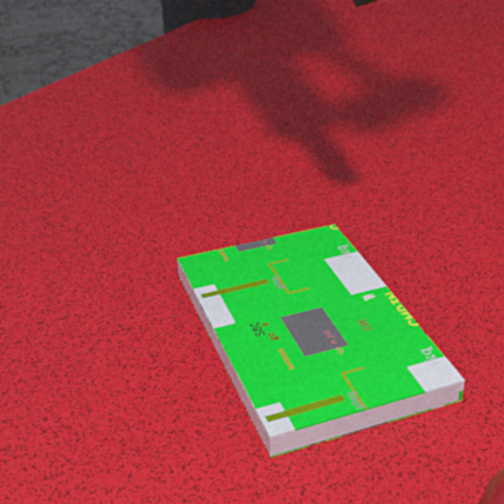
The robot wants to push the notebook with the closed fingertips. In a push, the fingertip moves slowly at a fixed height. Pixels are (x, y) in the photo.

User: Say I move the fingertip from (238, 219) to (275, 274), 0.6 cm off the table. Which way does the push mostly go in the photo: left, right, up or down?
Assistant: down

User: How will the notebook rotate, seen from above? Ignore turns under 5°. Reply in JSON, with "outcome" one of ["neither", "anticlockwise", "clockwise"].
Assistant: {"outcome": "neither"}
